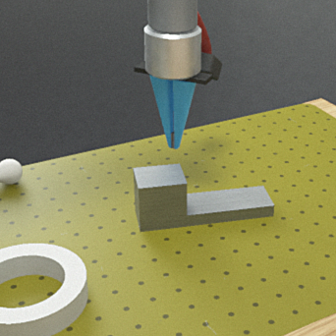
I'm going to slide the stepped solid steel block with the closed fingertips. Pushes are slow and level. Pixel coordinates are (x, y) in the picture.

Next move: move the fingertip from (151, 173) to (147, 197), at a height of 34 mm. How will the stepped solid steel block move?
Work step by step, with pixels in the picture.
In the picture, it goes mostly down.
The center of mass is at (183, 200). Projected to the push's height, it's at (183, 190).
The push's line passes left of the center of mass.
Pushing down, left of the center of mass, turns it counterclockwise.
Answer: It slides, and turns counterclockwise by about 30° (seen from above).
